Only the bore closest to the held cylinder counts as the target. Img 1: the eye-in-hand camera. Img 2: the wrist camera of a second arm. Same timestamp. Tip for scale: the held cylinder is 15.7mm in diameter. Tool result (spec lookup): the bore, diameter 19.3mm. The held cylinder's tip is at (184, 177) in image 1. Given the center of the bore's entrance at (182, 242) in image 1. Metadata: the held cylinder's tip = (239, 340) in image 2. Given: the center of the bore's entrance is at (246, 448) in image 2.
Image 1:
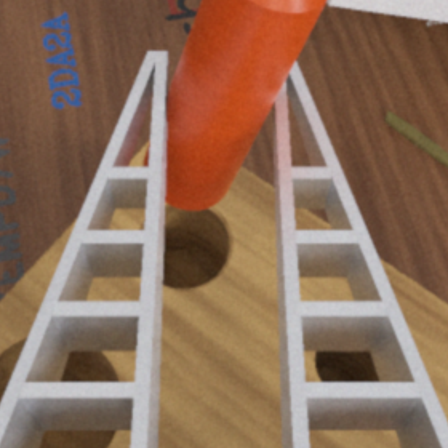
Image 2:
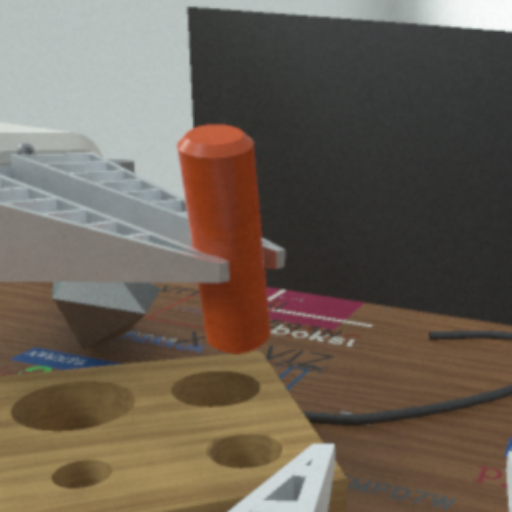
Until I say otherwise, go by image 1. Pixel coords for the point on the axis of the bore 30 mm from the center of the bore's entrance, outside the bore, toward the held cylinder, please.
(184, 172)
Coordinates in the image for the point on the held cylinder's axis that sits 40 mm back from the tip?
(251, 24)
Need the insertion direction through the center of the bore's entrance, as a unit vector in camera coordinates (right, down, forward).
[-0.05, 0.57, 0.82]
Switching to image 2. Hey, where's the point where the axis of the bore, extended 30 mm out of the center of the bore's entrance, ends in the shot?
(243, 345)
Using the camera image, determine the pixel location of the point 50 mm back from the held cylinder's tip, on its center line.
(216, 148)
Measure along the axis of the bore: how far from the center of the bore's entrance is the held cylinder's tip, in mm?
30.9 mm
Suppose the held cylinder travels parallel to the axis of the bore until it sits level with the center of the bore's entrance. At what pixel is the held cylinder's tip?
(242, 447)
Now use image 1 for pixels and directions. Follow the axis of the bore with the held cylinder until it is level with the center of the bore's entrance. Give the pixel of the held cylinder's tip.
(182, 248)
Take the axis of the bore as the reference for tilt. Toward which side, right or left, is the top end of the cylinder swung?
right
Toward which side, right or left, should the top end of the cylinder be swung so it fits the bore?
left
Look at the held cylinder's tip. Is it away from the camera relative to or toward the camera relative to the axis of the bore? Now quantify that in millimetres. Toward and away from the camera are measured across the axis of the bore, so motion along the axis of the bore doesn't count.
Toward, 1.4 mm
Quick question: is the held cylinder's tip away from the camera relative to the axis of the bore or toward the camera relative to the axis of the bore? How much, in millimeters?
Toward, 1.4 mm
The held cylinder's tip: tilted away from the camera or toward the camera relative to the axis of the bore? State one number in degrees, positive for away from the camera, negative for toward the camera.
-6
